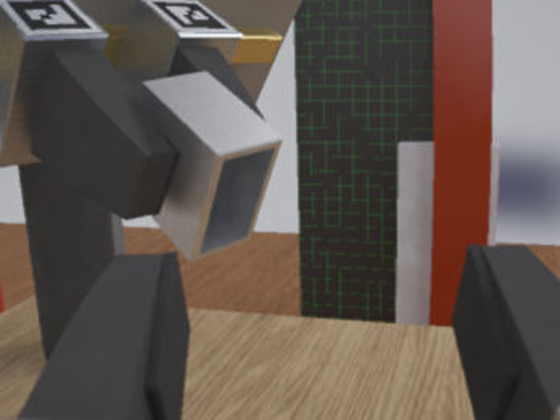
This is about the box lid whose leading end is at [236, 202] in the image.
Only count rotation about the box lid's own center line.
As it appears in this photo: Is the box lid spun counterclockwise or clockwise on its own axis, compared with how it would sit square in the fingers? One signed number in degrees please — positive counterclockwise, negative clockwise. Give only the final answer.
7
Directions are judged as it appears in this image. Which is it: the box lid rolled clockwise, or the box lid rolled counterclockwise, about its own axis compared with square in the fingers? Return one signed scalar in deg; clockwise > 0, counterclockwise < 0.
-7
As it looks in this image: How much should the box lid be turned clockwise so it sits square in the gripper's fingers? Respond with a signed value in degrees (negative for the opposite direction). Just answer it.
7
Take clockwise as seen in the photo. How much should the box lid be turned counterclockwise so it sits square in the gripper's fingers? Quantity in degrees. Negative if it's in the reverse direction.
-7
